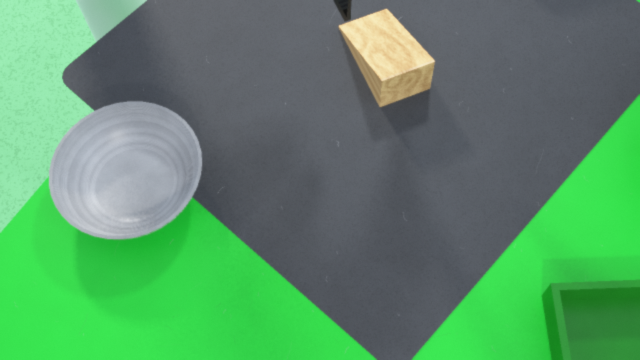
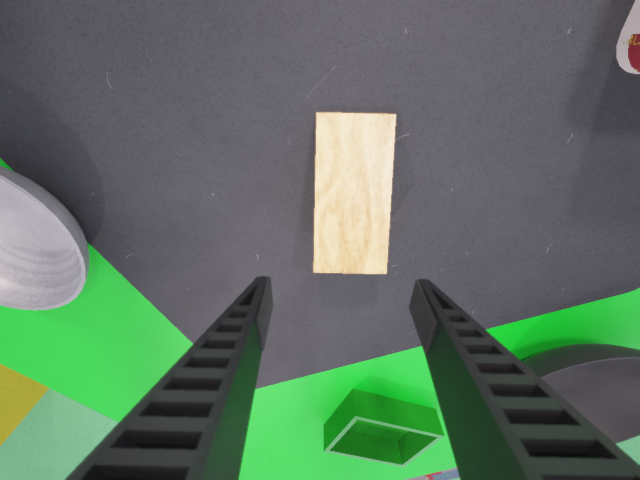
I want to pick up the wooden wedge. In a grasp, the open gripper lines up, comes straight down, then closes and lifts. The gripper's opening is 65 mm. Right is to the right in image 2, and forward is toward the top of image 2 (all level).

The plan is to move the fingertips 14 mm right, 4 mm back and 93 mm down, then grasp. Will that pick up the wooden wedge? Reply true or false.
true

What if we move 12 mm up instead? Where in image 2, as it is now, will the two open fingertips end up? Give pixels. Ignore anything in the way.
(267, 310) and (419, 313)

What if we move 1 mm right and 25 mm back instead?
(277, 327) and (404, 329)

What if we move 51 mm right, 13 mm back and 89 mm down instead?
(360, 223) and (446, 225)

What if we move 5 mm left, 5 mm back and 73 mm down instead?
(282, 224) and (376, 225)

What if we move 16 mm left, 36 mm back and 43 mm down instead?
(263, 288) and (361, 289)

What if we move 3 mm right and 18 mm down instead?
(282, 267) and (407, 269)

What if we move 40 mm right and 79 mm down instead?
(347, 214) and (440, 216)
